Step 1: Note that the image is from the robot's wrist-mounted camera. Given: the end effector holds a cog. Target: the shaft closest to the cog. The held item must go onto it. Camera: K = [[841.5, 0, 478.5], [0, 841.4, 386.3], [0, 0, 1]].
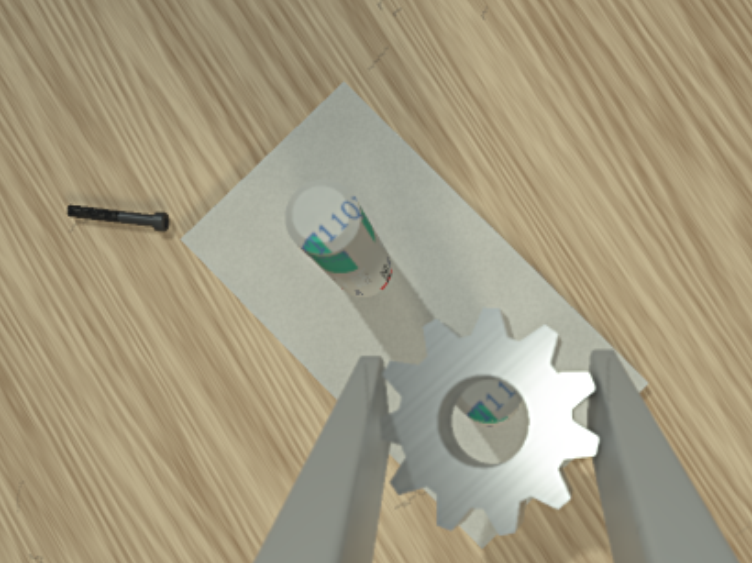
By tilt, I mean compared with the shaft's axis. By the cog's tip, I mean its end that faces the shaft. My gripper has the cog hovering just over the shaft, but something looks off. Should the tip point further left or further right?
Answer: Further left.

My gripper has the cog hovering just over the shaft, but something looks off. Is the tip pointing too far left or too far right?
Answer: Too far right.

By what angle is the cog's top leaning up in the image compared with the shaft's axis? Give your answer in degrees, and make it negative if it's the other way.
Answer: -2

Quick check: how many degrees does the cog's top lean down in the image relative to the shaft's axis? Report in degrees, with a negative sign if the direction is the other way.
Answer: 2

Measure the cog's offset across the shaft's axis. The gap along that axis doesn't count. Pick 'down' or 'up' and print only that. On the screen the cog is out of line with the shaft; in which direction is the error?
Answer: down

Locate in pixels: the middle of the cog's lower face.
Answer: [493, 421]

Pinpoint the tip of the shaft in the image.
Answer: [487, 382]

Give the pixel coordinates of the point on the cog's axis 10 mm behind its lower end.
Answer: [485, 421]

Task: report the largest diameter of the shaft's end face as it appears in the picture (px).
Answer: 58 px

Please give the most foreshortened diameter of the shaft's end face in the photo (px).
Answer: 58 px

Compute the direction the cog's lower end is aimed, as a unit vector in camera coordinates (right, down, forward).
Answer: [0.15, 0.04, 0.99]

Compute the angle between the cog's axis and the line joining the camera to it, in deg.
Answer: 7°

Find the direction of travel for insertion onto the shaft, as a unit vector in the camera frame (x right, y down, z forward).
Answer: [0.03, 0.07, 1.00]

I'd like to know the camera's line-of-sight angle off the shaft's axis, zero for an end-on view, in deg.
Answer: 4°

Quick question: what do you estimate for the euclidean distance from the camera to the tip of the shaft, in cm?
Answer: 14.5 cm

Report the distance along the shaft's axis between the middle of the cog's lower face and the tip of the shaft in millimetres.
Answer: Hard to tell from nearly end-on: roughly 0 to 7 mm. A side view would settle it.

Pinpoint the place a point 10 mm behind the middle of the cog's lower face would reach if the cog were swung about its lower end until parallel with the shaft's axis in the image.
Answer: [493, 419]

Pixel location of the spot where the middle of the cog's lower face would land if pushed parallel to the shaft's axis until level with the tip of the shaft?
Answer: [494, 421]
